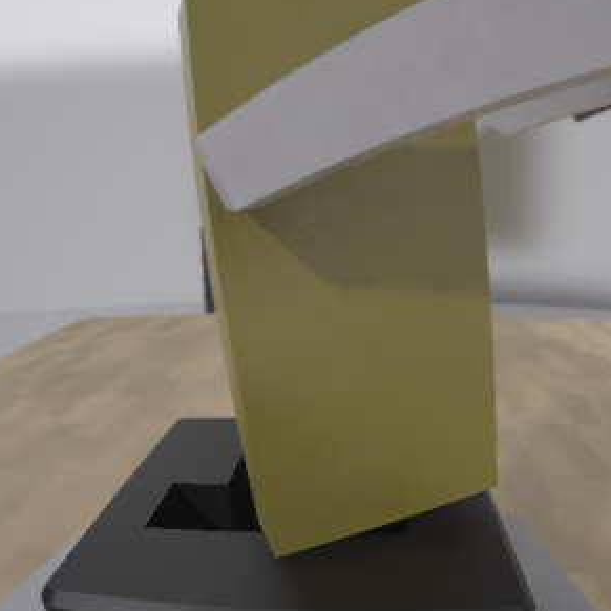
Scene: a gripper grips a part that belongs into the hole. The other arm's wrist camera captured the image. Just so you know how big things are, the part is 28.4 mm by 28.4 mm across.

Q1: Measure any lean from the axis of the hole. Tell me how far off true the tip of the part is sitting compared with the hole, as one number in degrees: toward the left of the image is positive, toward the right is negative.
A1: -7°
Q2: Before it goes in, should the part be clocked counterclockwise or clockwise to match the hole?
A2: clockwise
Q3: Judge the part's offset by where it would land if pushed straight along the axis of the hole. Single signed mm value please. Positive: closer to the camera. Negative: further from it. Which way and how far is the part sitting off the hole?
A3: 4
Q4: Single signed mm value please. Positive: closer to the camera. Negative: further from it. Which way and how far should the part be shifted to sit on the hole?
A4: -4
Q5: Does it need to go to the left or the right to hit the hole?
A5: left
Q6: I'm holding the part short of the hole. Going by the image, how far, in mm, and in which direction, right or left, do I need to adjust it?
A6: 9 mm, left
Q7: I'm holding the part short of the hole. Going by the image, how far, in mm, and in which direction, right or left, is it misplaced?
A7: 9 mm, right
